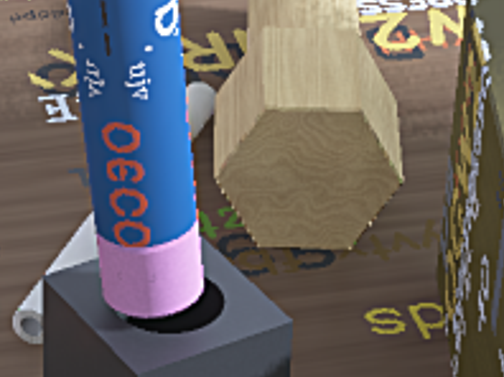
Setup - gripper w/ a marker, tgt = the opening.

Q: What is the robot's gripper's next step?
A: Tilt the marker's tail end 6° right, pivoting on its leading end. Shift the marker 2.3 mm right and 0.8 mm farther from the camera. Then guide it straight in.
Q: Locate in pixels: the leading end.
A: (153, 293)
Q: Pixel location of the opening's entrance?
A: (168, 300)
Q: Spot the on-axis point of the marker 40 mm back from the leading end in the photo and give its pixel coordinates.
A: (128, 57)
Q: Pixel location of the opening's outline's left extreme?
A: (112, 299)
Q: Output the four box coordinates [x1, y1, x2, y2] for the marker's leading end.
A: [110, 269, 197, 318]
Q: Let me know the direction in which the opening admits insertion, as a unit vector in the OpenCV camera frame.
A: [-0.01, 0.75, 0.66]
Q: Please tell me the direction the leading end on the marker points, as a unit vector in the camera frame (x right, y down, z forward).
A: [0.09, 0.76, 0.64]
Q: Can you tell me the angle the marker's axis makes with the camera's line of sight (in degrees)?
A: 57°
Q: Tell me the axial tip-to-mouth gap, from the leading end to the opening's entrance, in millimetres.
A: 1.9 mm
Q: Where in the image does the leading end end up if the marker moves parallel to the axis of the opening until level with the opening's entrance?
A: (153, 303)
